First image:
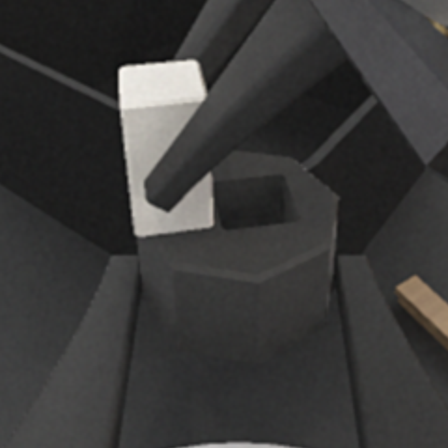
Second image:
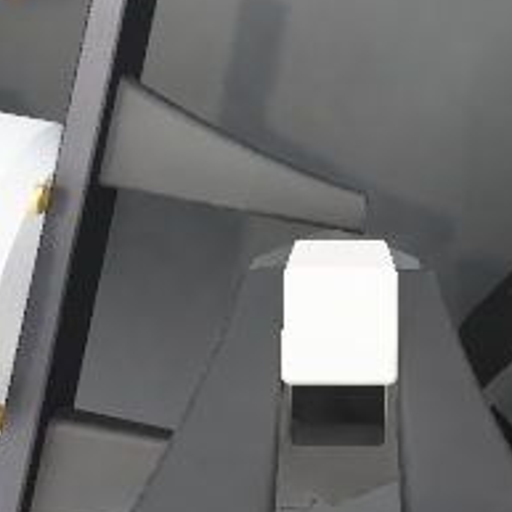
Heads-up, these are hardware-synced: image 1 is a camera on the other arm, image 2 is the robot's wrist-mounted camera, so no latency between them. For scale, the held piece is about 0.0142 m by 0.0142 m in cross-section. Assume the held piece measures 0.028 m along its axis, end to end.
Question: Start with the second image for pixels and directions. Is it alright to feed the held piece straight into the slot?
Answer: Not yet. Move the held piece 15.8 mm down in the image. Then guide it straight in.
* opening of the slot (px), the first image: (254, 200)
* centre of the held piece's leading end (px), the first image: (171, 209)
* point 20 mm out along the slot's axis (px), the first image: (254, 111)
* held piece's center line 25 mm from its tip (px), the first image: (162, 94)
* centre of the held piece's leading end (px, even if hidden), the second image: (340, 287)
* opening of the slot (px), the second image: (337, 394)
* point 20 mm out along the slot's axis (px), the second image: (336, 438)
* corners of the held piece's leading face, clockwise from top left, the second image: (298, 243), (383, 243), (382, 331), (296, 331)
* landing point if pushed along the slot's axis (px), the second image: (340, 286)
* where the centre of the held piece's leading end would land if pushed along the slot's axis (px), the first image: (171, 209)
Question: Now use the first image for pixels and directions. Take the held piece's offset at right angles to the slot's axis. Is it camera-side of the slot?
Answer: Yes.
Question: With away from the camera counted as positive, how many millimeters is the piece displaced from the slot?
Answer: -1.6 mm
